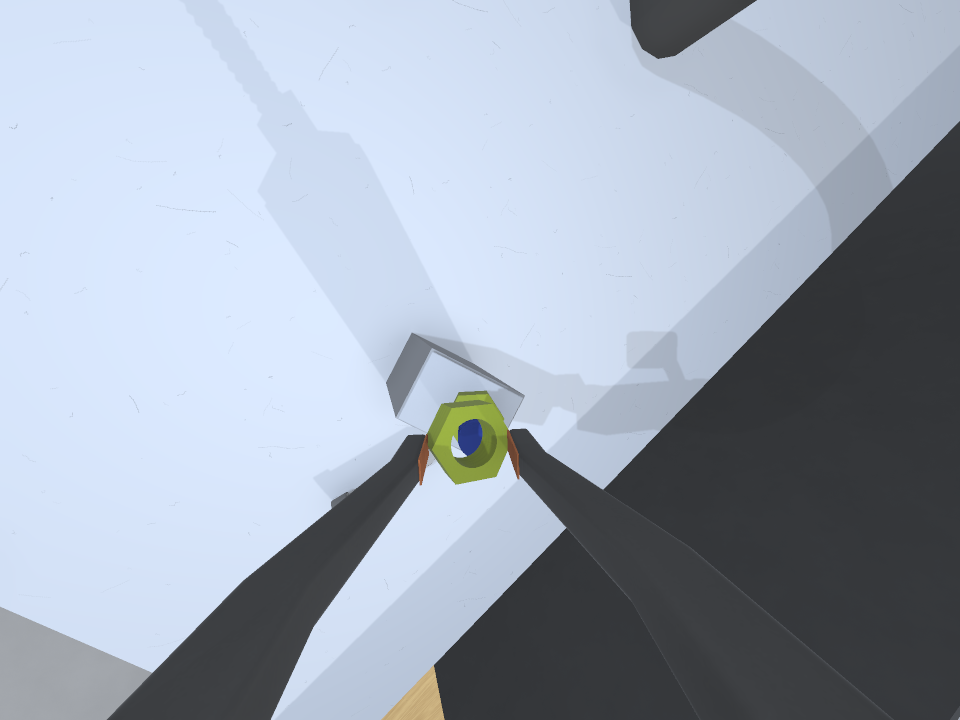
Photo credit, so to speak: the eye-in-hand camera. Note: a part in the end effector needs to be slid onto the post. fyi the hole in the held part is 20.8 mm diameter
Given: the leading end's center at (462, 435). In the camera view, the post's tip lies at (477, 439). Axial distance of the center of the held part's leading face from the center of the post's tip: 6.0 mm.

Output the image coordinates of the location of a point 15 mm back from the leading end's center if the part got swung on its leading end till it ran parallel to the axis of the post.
(461, 444)
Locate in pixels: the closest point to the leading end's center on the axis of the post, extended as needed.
(478, 443)
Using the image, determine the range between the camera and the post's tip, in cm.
17.2 cm
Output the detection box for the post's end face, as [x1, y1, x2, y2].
[459, 421, 495, 457]
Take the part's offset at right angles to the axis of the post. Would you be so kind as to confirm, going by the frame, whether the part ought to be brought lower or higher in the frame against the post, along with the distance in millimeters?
Lower, 3.9 mm
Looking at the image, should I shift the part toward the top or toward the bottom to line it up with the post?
Shift it toward the bottom of the image.
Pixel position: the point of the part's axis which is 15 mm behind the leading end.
(472, 442)
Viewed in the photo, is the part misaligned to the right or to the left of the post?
Left
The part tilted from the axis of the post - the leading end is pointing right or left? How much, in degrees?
Left, 19°
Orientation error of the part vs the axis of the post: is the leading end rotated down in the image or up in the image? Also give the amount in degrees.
Down, 2°
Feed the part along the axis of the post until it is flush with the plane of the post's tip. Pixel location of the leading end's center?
(462, 432)
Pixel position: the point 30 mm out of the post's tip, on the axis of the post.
(480, 460)
